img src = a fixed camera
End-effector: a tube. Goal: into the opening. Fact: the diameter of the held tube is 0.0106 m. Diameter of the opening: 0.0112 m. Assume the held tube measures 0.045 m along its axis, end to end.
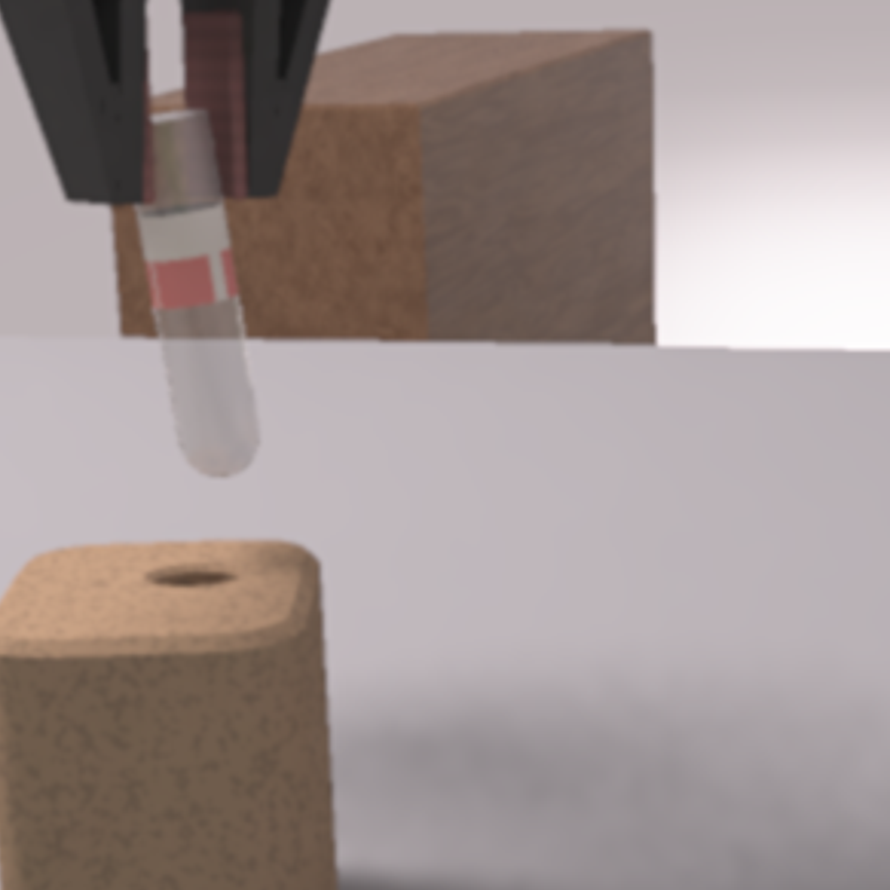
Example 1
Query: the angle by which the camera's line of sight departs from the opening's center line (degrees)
77°

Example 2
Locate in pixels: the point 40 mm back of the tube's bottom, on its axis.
[171, 156]

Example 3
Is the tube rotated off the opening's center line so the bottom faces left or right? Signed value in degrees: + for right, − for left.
6

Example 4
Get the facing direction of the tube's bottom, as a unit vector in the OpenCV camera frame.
[0.14, 0.91, 0.38]

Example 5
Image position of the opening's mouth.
[195, 574]

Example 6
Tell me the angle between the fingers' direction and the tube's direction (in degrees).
8°

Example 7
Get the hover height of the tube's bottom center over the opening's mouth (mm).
10.3 mm

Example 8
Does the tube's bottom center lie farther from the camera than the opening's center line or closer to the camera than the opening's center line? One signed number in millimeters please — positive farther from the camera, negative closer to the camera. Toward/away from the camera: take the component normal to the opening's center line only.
10.3

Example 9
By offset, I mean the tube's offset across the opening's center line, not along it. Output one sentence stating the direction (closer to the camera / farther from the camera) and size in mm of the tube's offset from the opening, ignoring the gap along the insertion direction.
The tube is 10.3 mm farther from the camera.

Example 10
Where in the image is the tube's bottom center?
[225, 475]

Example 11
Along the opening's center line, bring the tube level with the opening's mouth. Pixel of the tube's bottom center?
[230, 554]
